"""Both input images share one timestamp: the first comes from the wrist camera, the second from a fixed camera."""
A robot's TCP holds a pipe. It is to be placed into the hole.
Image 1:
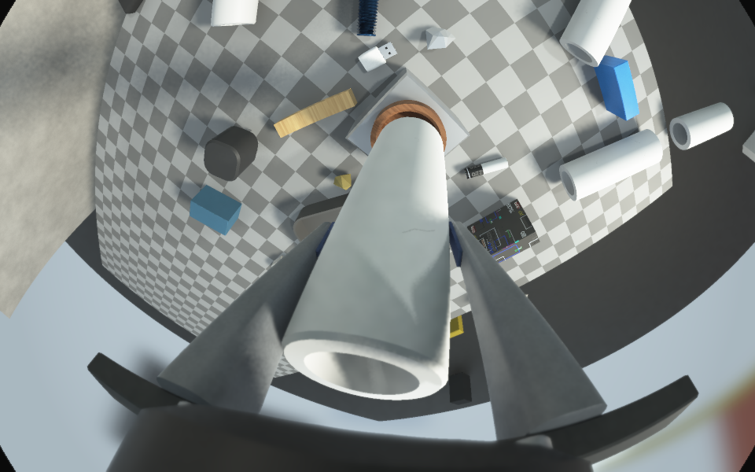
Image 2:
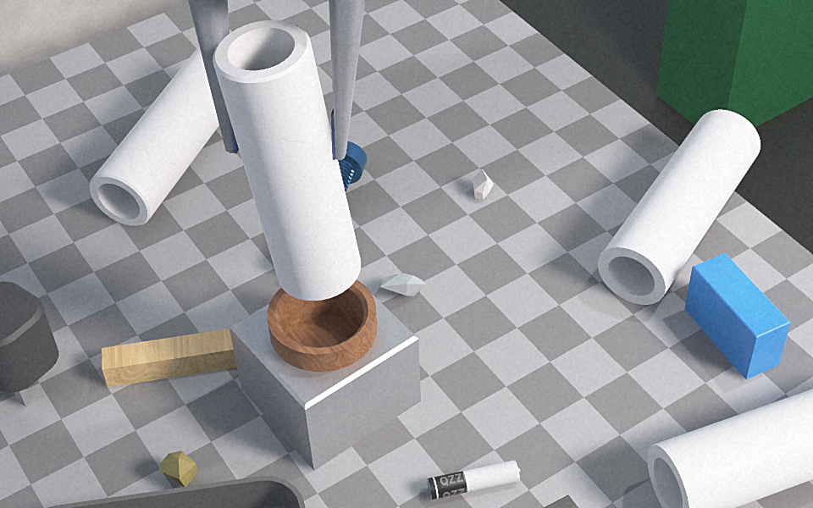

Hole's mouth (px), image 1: (408, 140)
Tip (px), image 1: (409, 148)
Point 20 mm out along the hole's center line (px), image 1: (409, 151)
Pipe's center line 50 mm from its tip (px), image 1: (401, 191)
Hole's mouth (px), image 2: (321, 311)
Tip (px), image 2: (319, 268)
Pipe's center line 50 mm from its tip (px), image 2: (299, 192)
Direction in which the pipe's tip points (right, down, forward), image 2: [0.13, 0.68, 0.72]
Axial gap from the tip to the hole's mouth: 26.2 mm
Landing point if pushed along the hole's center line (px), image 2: (323, 305)
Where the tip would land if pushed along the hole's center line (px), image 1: (408, 134)
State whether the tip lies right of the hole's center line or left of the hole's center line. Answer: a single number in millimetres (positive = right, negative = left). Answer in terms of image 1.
0.5
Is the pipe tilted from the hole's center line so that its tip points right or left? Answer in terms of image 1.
Right
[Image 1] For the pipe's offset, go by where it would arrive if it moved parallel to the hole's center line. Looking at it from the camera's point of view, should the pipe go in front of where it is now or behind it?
behind
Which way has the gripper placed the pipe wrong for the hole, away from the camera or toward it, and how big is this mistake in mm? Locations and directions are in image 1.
Toward the camera, 4.2 mm.
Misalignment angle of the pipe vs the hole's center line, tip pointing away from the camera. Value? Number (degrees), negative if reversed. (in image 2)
-1
